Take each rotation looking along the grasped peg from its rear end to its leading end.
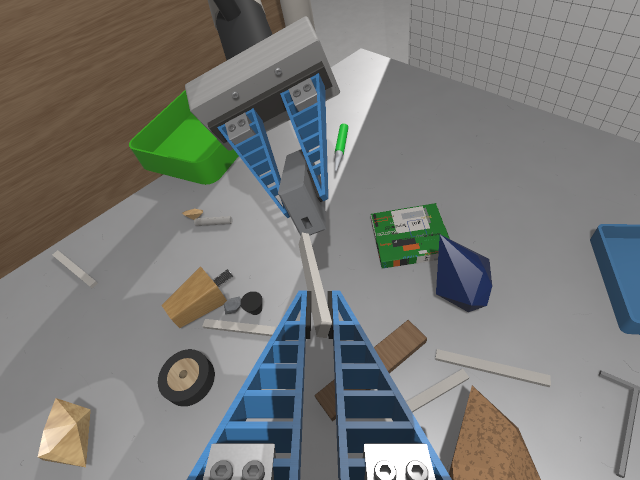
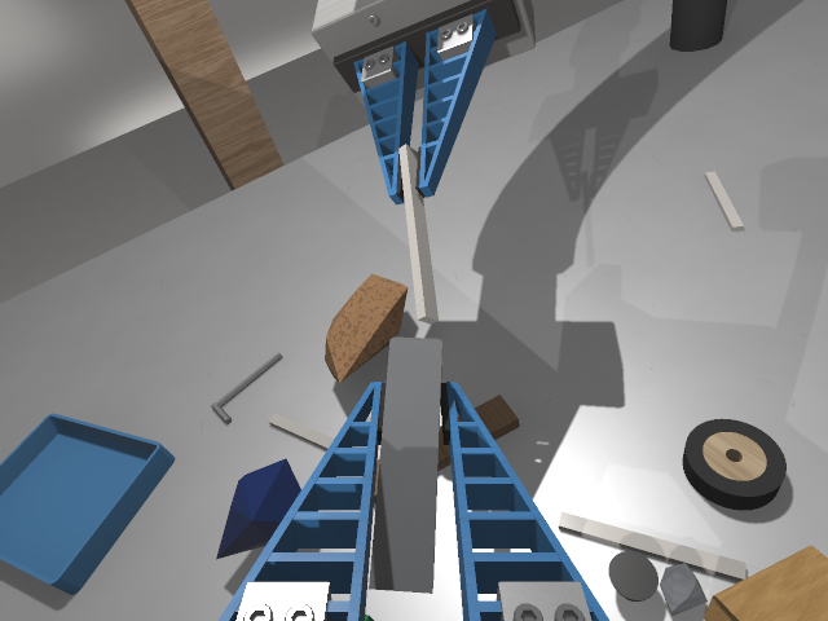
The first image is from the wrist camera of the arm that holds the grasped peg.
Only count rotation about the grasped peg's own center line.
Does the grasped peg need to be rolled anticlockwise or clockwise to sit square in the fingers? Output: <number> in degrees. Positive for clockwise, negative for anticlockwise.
-15.4
